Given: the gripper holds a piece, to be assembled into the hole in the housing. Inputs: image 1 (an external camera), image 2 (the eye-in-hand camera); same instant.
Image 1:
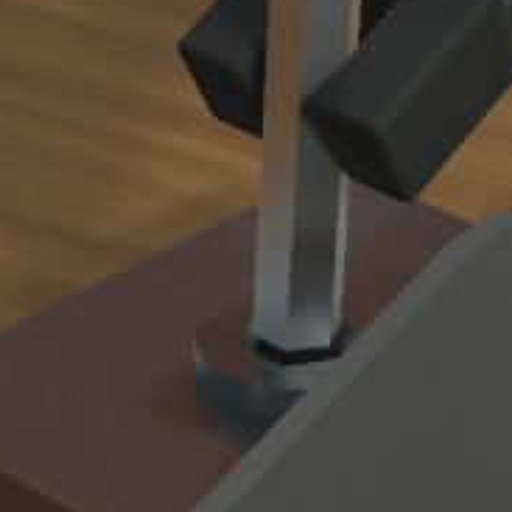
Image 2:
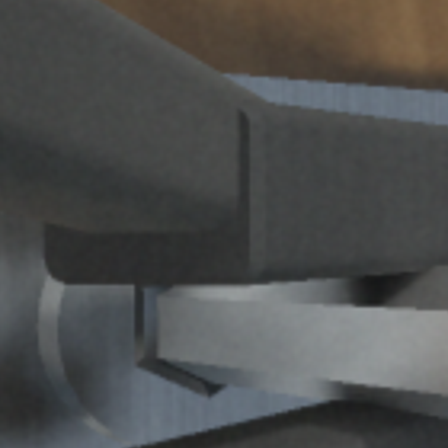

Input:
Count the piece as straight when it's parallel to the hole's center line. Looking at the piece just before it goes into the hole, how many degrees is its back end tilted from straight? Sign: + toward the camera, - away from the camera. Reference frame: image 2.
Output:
+2°
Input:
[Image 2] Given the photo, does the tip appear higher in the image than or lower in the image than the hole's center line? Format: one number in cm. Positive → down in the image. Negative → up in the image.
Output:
0.0
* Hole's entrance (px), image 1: (298,336)
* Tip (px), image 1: (296,333)
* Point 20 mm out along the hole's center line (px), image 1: (300,173)
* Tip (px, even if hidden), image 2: (211,323)
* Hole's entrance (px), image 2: (209,319)
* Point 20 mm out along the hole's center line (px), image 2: (334,333)
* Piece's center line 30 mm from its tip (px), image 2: (399,338)
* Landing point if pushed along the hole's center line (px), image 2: (209,323)
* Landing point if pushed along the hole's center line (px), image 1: (296,335)
